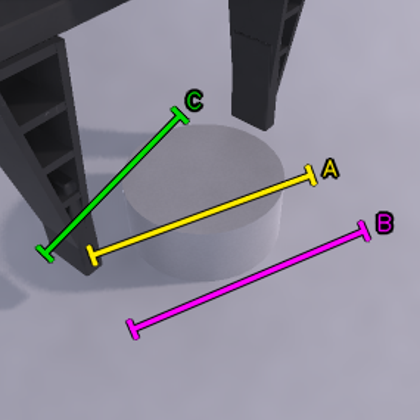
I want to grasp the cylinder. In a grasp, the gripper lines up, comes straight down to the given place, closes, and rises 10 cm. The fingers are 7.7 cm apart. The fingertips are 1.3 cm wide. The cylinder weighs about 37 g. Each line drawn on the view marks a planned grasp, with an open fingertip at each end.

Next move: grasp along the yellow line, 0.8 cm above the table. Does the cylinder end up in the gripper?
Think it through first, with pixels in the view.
Open fingertips: (92, 255) and (310, 175)
Way in: clear.
The fingers overlap it by 1.4 cm from their tips.
Width at the pads: 4.8 cm
Once gripped, the pads press on it head-on.
Weight: about 37 g
Center of mass: (204, 198), 0.4 cm horizontally from the middle of where it's gripped
The pads can hold that.
Answer: Yes.
